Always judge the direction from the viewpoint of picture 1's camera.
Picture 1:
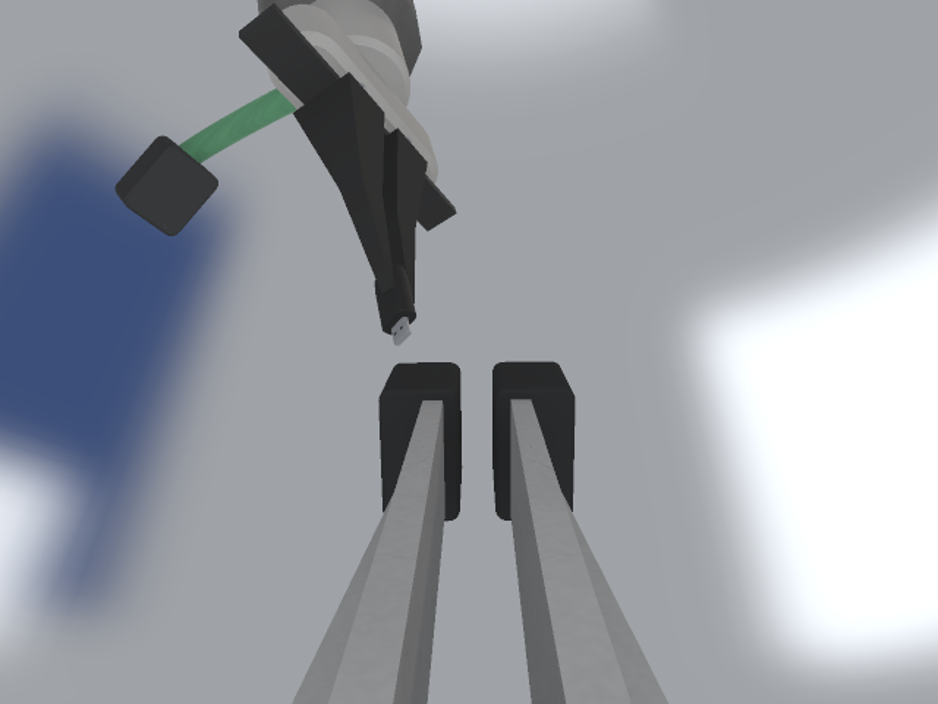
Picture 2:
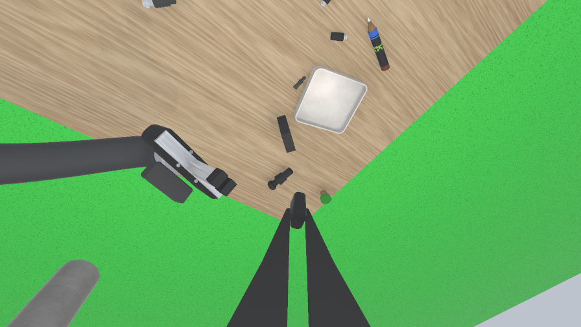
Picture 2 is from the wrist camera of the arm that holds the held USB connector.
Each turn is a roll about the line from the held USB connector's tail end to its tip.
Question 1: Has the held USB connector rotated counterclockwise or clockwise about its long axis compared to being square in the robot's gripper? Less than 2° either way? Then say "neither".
counterclockwise
